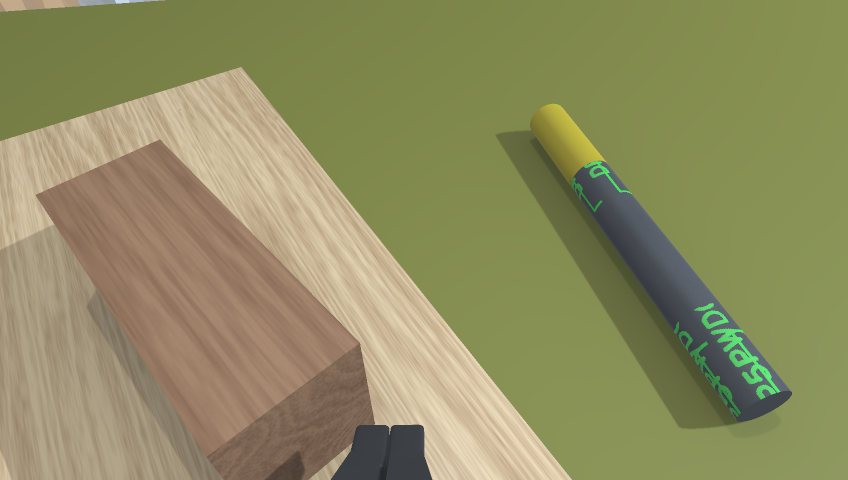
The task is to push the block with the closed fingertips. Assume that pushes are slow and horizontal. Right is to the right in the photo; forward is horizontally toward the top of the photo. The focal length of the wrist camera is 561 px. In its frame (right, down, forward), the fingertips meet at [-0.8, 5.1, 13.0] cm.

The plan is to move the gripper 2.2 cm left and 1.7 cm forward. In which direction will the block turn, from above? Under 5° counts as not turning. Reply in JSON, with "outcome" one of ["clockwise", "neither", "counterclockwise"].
{"outcome": "neither"}

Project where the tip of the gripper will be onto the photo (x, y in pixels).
[306, 390]

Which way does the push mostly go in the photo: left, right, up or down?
left

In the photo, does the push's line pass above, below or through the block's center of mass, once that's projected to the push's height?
Through it

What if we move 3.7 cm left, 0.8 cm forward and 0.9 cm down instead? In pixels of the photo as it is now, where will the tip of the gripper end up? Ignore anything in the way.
[247, 440]

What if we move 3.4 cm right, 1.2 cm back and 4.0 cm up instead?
[580, 436]

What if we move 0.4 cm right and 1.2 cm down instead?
[408, 478]

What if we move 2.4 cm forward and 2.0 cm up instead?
[389, 323]
